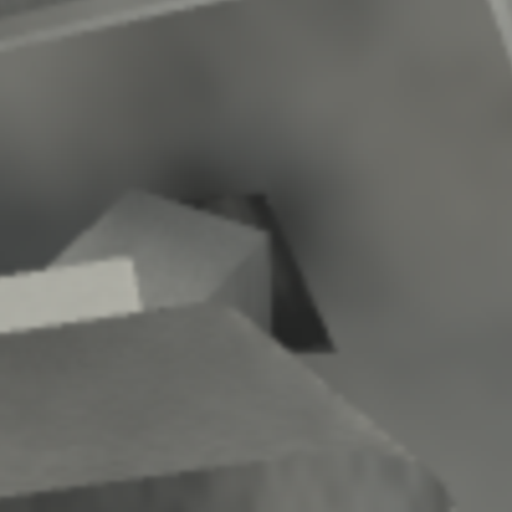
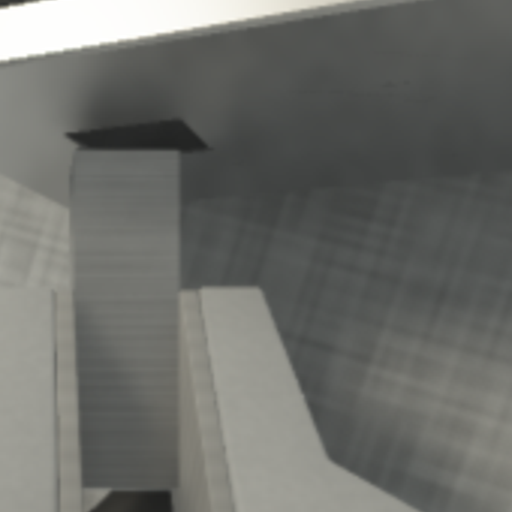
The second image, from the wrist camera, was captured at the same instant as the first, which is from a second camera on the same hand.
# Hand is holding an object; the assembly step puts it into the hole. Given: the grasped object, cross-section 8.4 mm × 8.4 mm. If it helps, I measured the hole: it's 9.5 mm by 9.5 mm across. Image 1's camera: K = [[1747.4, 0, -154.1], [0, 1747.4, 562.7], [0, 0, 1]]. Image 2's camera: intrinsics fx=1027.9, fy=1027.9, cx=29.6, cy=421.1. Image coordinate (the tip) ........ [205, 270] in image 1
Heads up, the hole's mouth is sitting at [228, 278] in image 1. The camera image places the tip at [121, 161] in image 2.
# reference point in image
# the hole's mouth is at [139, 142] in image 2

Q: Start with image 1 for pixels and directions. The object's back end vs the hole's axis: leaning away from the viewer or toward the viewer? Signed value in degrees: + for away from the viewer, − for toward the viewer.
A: 0
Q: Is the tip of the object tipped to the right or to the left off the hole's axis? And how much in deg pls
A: 0°
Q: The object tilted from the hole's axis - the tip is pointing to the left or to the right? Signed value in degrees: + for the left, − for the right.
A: 0
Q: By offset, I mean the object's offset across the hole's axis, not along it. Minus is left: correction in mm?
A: 1 mm
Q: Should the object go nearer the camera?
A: No
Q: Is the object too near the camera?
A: Yes
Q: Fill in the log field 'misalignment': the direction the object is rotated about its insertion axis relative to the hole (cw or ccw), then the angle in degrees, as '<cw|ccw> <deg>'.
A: cw 24
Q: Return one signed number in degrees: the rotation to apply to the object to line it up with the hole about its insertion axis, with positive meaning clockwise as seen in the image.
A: -24
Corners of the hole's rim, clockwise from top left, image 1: [128, 210], [263, 196], [332, 348], [197, 350]
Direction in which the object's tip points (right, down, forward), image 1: [0.65, -0.65, 0.40]
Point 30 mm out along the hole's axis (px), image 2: [140, 503]
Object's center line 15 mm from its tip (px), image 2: [121, 340]
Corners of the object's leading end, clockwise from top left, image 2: [73, 147], [178, 147], [165, 173], [69, 173]
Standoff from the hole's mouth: 1 mm
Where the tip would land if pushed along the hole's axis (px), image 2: [121, 143]
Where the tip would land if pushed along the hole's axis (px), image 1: [220, 254]
